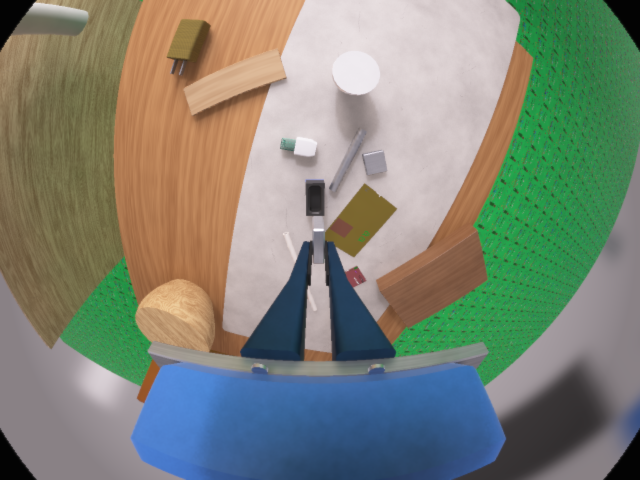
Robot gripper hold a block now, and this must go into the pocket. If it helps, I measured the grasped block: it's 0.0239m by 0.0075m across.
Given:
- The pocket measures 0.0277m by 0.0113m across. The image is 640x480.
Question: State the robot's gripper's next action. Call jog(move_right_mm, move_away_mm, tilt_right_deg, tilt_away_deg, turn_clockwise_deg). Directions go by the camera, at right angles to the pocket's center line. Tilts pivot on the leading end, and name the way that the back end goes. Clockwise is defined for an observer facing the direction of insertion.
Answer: jog(-0.1, 1.2, 0, 0, 0)
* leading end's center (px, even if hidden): [317, 231]
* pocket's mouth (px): [315, 200]
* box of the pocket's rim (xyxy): [309, 187, 320, 212]
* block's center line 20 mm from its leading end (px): [318, 244]
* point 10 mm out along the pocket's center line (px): [315, 202]
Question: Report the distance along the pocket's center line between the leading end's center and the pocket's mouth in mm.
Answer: Hard to tell at this size: about 76 to 102 mm. A closer look would settle it.
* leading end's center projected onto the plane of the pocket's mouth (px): [315, 198]
